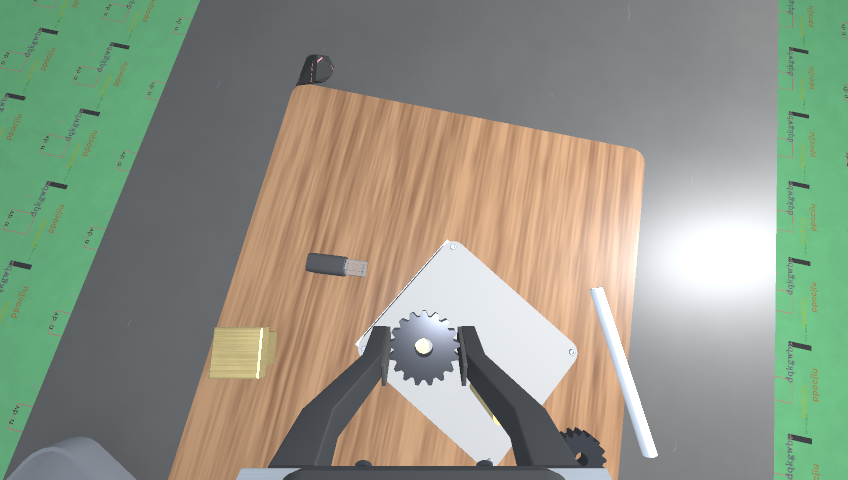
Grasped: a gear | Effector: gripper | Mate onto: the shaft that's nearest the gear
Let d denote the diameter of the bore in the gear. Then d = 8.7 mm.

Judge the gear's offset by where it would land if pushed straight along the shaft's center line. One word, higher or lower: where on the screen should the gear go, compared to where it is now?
lower
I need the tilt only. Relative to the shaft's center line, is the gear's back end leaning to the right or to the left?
Left
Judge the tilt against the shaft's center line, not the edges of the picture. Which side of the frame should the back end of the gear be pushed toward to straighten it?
Right
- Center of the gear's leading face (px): (424, 344)
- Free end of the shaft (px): (421, 346)
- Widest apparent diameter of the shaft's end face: 16 px
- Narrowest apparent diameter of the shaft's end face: 15 px
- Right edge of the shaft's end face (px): (429, 346)
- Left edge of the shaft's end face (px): (413, 346)
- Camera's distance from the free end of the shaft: 18.0 cm
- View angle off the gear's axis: 9°
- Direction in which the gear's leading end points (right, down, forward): [0.01, 0.15, 0.99]
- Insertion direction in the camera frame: [-0.09, 0.13, 0.99]
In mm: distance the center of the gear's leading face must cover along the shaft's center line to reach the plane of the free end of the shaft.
Unclear from nearly end-on: probably 0 to 16 mm. A look from the side would settle it.
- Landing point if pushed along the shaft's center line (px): (423, 343)
